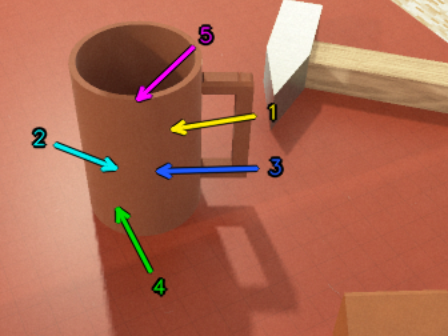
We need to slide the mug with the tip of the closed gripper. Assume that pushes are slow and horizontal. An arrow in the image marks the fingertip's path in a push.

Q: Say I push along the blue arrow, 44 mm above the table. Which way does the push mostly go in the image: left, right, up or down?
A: left

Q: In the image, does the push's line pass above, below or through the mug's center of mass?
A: Below it

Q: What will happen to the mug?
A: It slides, and turns clockwise by about 20° (seen from above).
